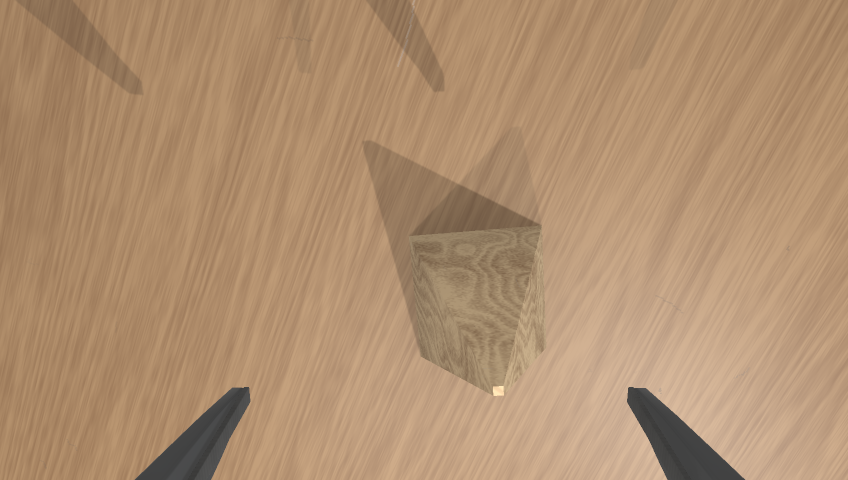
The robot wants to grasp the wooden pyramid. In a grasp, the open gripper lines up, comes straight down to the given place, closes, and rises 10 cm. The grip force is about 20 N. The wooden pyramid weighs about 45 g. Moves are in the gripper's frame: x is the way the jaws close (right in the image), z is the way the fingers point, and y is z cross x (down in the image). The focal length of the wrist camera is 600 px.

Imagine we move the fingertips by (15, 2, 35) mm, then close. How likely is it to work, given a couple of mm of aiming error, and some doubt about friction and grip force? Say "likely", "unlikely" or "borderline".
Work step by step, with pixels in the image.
Open fingertips: (332, 340) and (641, 340)
Their height above the table: 57 mm
Way in: clear.
The fingers overlap it by 14 mm from their tips.
Width at the pads: 16 mm
Once gripped, the pads press on it about 20° from head-on.
Weight: about 45 g
Center of mass: (483, 312), 6 mm horizontally from the middle of where it's gripped
The pads can hold that.
Answer: likely

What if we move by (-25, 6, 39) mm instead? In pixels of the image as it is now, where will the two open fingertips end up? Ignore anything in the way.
(212, 348) and (510, 348)

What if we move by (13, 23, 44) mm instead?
(334, 385) and (620, 385)
